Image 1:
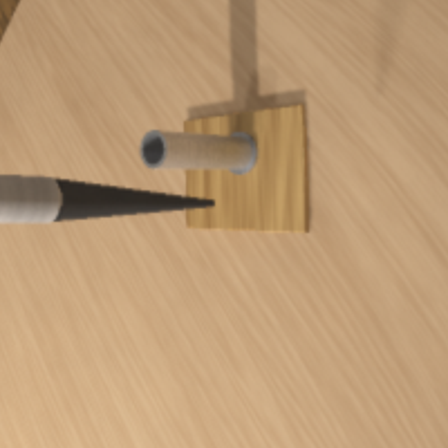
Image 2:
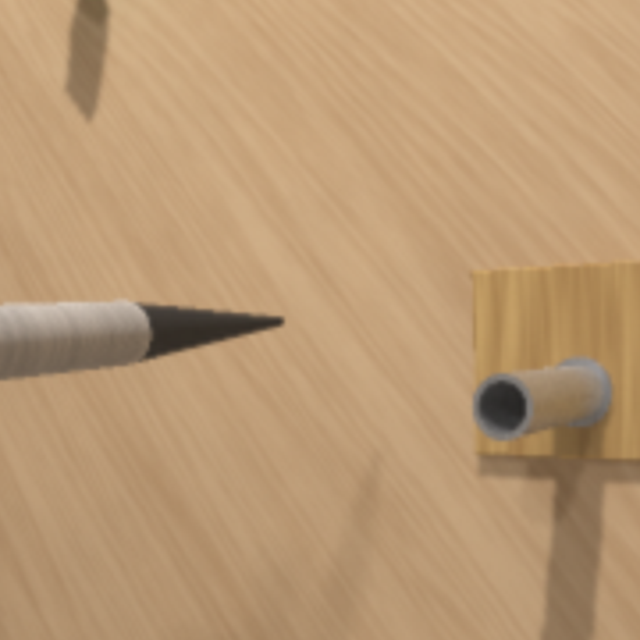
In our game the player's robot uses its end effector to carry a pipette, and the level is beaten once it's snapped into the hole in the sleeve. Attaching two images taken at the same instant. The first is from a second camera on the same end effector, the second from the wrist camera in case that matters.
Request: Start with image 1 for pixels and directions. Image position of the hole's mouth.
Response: (153, 149)

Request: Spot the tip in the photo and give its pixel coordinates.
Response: (212, 203)

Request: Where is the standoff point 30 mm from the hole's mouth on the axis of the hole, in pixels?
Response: (84, 146)

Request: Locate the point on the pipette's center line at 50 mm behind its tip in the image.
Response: (46, 199)

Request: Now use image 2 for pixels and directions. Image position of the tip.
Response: (280, 321)

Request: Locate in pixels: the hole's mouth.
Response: (502, 407)

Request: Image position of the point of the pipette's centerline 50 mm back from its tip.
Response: (123, 333)

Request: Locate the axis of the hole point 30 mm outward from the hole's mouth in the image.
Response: (433, 420)

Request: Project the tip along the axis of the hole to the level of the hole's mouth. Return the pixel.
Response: (329, 322)

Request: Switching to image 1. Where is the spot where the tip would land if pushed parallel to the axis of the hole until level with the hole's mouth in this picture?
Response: (251, 201)

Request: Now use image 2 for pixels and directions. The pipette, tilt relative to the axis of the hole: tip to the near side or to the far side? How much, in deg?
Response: Far side, 7°

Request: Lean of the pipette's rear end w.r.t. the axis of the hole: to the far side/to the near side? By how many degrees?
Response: Near side, 7°

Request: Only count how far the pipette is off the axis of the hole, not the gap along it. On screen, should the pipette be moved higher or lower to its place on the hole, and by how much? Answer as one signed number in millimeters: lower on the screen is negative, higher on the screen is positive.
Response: -20 mm

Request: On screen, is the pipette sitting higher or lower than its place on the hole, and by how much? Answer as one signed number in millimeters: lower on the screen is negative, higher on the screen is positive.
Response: +20 mm

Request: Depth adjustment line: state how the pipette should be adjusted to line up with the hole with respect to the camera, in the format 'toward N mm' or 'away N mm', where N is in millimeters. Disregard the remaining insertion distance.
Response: toward 40 mm
